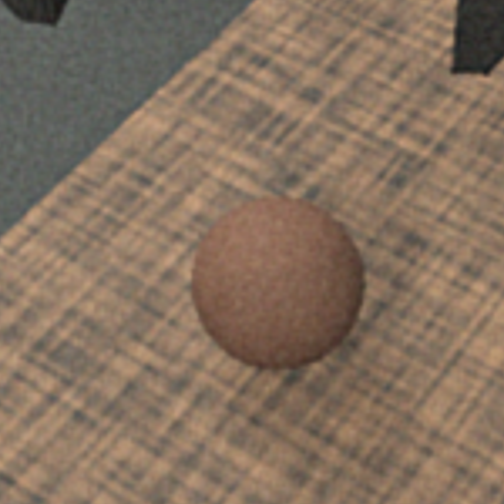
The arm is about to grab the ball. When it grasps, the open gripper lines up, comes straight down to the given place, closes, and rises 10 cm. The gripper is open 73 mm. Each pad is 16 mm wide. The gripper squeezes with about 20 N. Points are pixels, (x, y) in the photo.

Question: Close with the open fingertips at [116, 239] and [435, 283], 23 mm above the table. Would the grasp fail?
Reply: No
